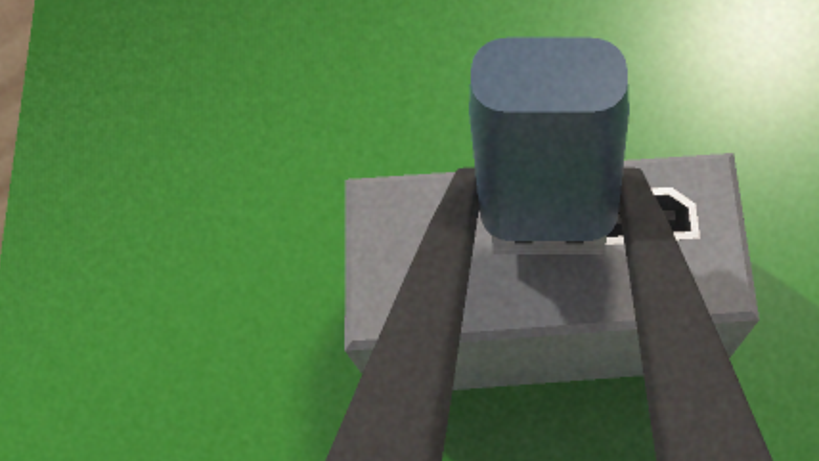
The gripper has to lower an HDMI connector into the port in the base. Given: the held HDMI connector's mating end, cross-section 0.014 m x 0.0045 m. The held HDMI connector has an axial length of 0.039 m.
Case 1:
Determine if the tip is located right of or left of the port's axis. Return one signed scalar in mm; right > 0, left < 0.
-10.2
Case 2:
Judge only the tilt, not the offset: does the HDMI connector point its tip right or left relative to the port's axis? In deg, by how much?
2° right
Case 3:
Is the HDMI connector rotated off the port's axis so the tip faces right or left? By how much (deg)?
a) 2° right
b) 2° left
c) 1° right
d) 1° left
a
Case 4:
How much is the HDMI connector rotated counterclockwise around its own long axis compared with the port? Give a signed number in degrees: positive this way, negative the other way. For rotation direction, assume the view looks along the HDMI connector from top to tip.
-4
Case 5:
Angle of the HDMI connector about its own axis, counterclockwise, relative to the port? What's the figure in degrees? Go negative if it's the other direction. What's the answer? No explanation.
-4
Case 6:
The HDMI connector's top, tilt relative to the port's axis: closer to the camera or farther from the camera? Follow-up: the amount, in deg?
8° farther
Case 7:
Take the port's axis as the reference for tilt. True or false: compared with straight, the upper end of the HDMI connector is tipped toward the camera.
False
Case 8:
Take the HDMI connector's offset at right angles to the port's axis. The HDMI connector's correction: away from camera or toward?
Away from the camera.
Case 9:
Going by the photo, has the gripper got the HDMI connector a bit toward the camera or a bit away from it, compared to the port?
A bit toward the camera, 5.4 mm.
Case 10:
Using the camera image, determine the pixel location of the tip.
(549, 238)
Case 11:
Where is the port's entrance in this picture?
(633, 216)
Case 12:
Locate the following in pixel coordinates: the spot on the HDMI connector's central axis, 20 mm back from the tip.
(549, 165)
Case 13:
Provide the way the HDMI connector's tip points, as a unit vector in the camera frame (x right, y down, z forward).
[0.00, 0.58, 0.82]
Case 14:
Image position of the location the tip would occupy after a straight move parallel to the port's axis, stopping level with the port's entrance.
(548, 244)
